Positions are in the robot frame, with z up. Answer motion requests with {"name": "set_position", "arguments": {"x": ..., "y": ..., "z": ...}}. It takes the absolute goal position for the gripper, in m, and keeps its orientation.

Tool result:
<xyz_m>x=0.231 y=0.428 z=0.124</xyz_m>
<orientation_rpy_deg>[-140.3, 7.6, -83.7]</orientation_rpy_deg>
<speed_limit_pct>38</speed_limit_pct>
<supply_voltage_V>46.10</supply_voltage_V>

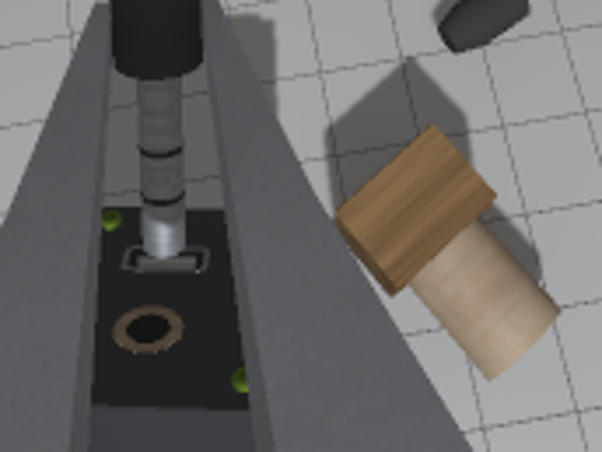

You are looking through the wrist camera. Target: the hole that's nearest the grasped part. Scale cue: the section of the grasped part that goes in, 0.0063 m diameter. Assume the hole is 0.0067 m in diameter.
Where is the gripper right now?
x=0.231 y=0.428 z=0.124
